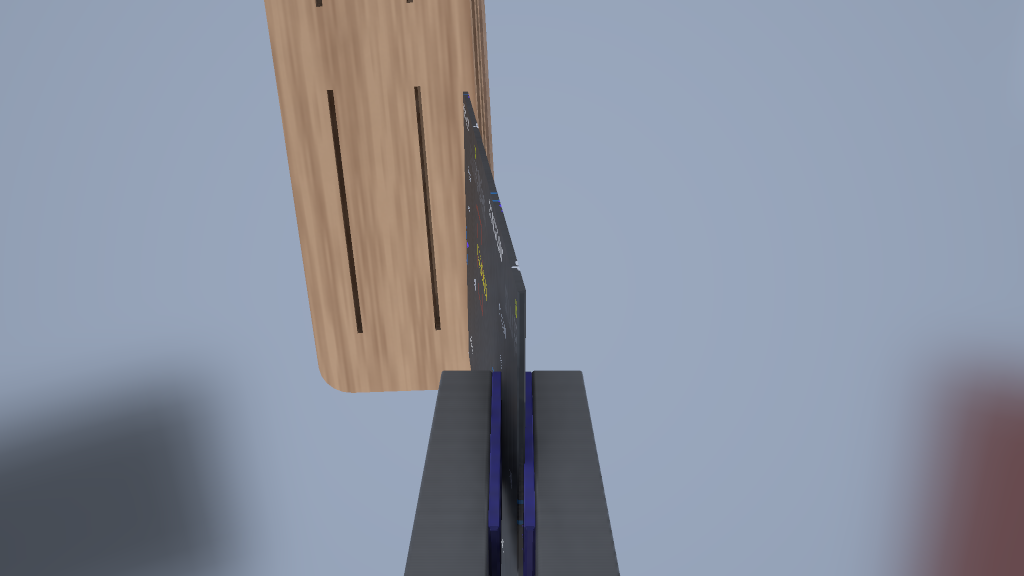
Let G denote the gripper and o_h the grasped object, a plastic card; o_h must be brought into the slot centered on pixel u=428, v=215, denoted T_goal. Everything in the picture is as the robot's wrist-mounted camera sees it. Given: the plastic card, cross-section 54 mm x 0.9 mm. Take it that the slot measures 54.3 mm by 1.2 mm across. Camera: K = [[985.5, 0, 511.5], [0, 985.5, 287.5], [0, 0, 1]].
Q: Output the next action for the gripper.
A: Tilt the plastic card's back end 6.1° left and 2.1° away from the camera, pivoting on its tip. Turn it 2.5° counterclockwise, as seen from its back end. Move the plastic card 8 mm left and 5 mm away from the camera. Then guide it straight in.
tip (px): x=468, y=230
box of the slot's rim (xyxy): [414, 91, 440, 325]
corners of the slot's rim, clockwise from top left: x=414, y=91, x=420, y=91, x=440, y=325, x=434, y=325
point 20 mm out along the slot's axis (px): x=420, y=254
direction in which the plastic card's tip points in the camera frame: [-0.11, -0.42, 0.90]
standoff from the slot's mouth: 16 mm
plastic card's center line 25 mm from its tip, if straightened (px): x=462, y=287
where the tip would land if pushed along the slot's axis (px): x=471, y=201
